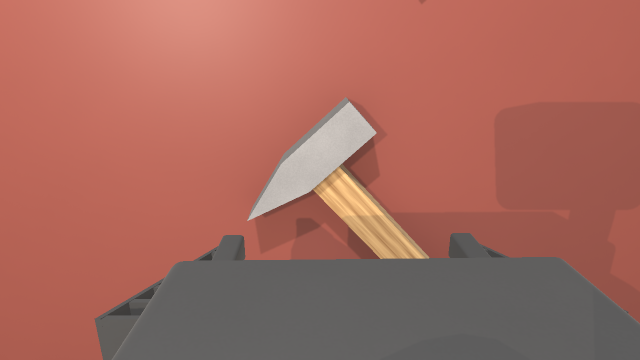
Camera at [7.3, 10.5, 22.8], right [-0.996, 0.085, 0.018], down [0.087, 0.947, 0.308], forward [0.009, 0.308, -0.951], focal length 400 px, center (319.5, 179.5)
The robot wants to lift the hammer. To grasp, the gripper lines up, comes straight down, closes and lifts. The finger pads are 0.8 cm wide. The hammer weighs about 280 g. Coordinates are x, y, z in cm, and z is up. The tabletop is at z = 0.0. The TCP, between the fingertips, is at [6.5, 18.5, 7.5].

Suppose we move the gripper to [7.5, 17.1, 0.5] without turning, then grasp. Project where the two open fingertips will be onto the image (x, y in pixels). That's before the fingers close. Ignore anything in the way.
[242, 170] and [392, 168]

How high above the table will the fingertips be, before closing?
0.5 cm

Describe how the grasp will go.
It's held firmly, and lifts cleanly.

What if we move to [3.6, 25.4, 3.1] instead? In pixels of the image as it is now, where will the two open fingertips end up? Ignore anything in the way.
[323, 313] and [472, 311]

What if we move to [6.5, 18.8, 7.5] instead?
[245, 251] and [448, 249]

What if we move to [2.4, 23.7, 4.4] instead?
[343, 300] and [503, 298]
